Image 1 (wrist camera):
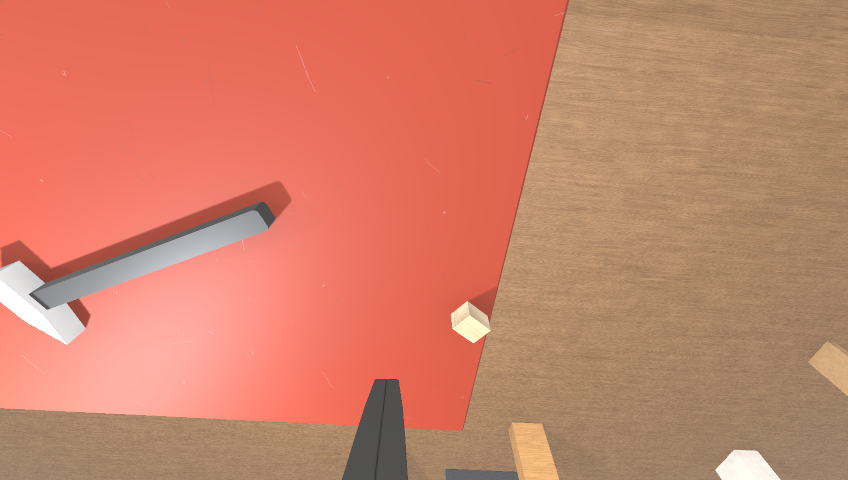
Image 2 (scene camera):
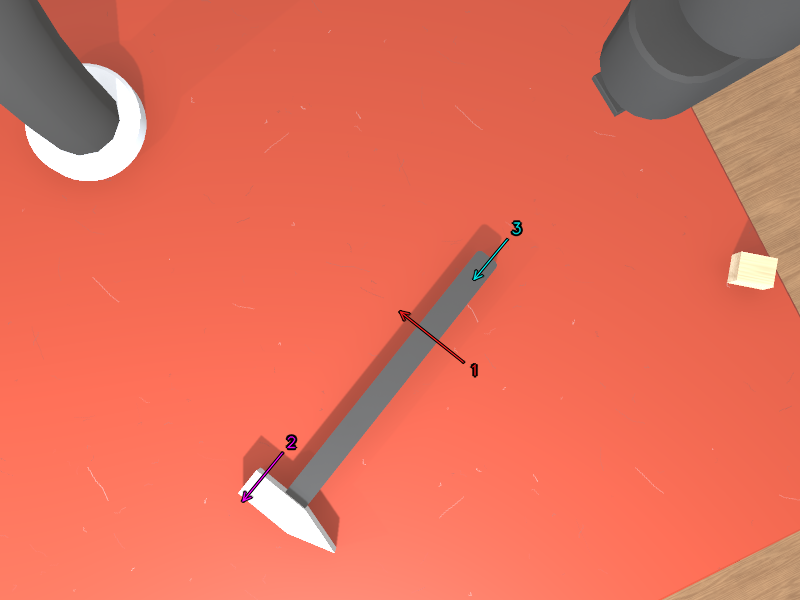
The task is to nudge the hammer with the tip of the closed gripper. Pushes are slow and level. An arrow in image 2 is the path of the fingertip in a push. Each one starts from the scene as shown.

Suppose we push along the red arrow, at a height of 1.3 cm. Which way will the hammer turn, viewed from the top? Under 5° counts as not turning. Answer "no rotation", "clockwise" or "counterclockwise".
counterclockwise

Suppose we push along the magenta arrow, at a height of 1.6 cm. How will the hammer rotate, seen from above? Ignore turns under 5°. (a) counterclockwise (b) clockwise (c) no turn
a
